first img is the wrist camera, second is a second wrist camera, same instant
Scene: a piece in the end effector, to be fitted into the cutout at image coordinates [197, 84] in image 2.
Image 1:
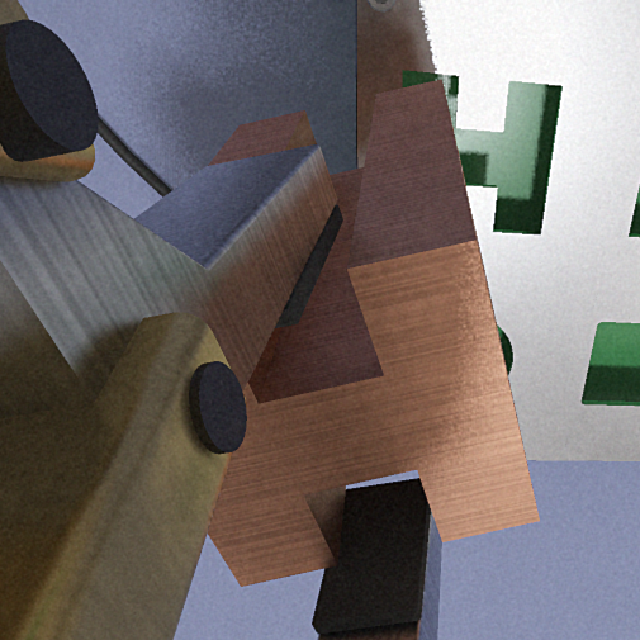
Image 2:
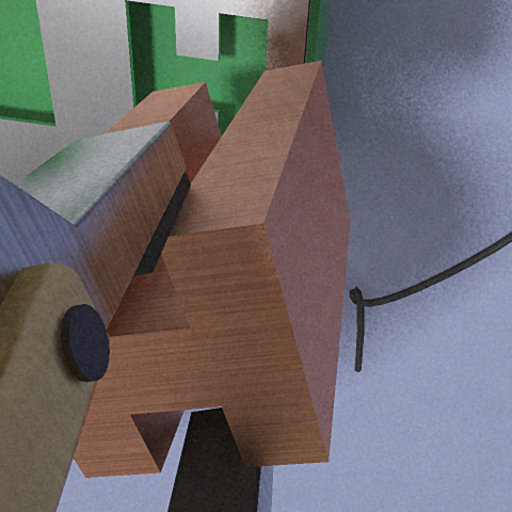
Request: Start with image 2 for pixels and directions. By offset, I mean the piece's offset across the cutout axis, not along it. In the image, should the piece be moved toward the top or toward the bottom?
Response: Top

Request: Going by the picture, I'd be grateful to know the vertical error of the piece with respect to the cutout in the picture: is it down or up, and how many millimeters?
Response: Down, 5.3 mm

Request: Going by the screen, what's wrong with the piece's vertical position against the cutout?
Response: It's low

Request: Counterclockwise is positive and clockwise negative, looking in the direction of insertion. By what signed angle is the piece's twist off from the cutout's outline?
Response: +17°

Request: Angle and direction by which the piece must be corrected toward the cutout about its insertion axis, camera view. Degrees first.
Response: 17° clockwise

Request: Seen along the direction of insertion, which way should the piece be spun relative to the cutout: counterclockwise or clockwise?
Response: It should be spun clockwise.

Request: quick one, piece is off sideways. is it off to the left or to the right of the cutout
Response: to the right

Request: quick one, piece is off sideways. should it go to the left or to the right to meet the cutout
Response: to the left
